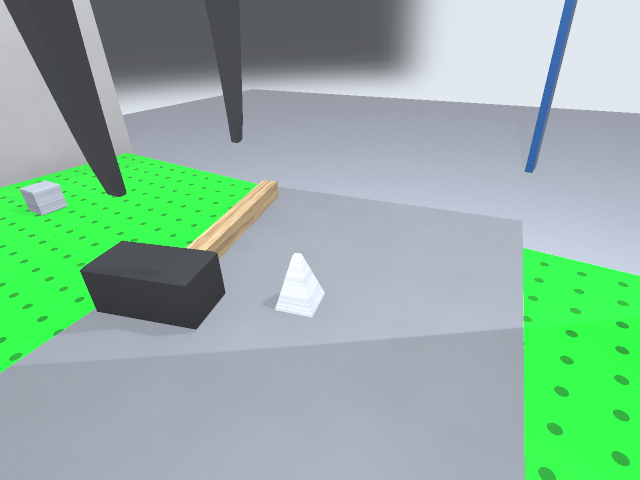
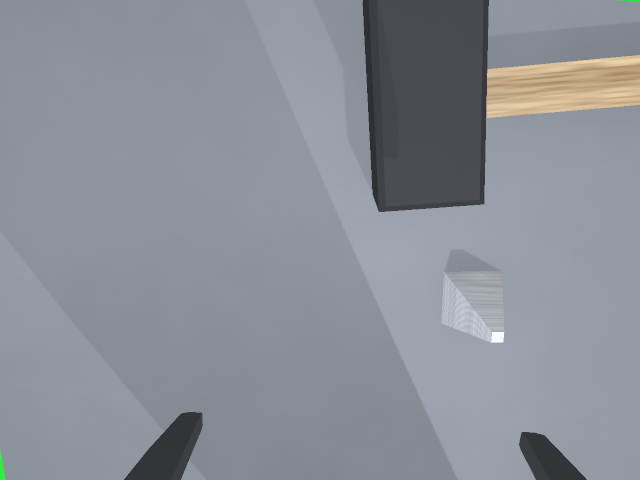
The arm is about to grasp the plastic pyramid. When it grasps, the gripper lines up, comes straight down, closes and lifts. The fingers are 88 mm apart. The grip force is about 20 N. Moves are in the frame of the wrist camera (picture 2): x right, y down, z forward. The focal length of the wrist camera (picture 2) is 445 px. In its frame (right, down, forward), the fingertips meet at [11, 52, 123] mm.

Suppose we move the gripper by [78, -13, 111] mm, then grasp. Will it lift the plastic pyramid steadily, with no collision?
Yes.

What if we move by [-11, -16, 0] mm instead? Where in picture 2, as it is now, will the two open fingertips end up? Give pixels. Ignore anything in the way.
[162, 362] and [478, 380]

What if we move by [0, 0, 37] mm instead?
[229, 378] and [473, 392]
